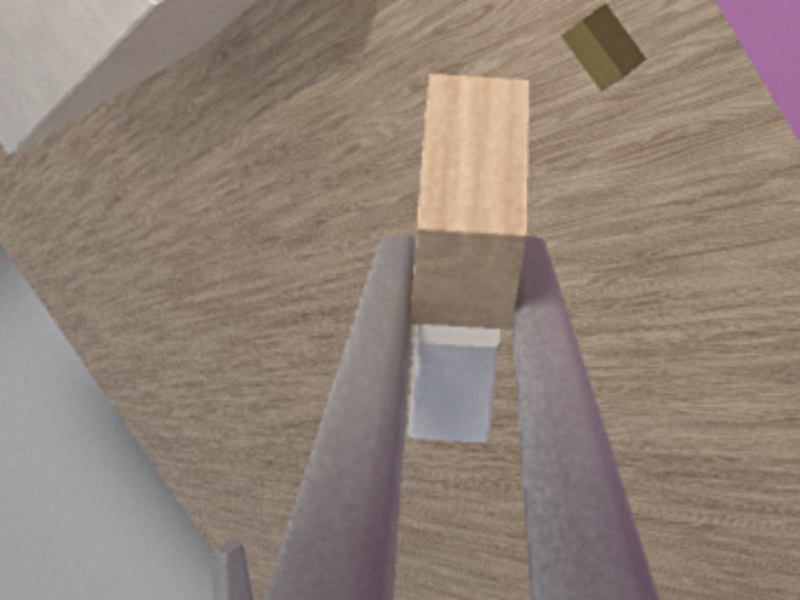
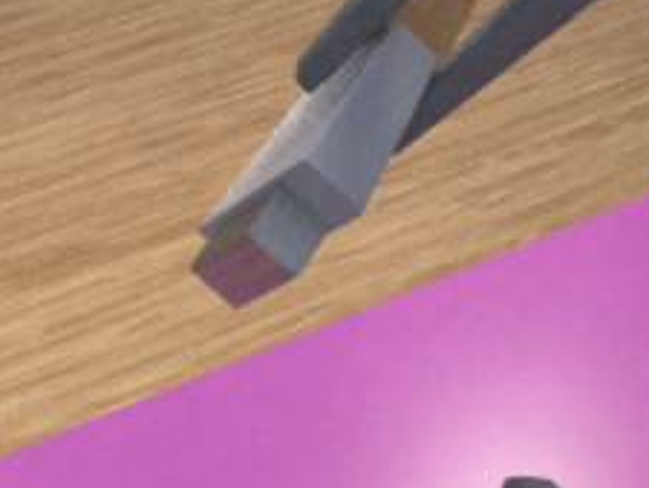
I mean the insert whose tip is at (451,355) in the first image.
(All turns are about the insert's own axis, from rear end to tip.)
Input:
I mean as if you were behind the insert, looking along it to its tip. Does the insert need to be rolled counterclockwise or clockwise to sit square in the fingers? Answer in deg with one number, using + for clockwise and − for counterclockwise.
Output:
-3
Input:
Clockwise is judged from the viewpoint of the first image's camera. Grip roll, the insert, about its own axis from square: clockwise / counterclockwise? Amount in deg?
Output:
3° clockwise
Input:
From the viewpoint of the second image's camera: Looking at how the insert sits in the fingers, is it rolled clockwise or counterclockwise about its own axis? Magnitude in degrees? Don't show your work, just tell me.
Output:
3° counterclockwise
